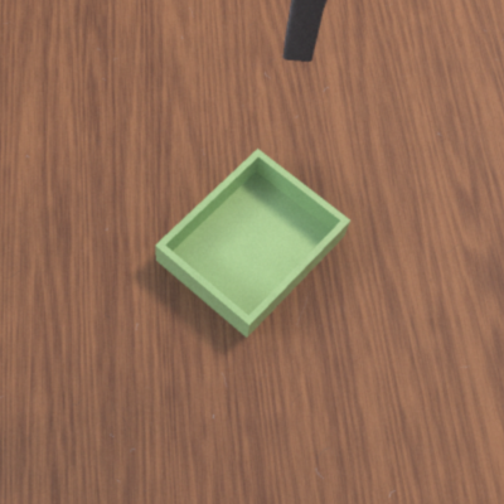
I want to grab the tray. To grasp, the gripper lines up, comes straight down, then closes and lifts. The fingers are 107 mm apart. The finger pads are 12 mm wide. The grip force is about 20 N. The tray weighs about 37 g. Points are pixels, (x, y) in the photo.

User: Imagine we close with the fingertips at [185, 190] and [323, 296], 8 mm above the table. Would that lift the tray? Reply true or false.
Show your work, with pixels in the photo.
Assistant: Way in: clear.
The fingers overlap it by 12 mm from their tips.
Width at the pads: 72 mm
Once gripped, the pads press on it head-on.
Weight: about 37 g
Center of mass: [252, 243], 1 mm horizontally from the middle of where it's gripped
The pads can hold that.
Answer: true
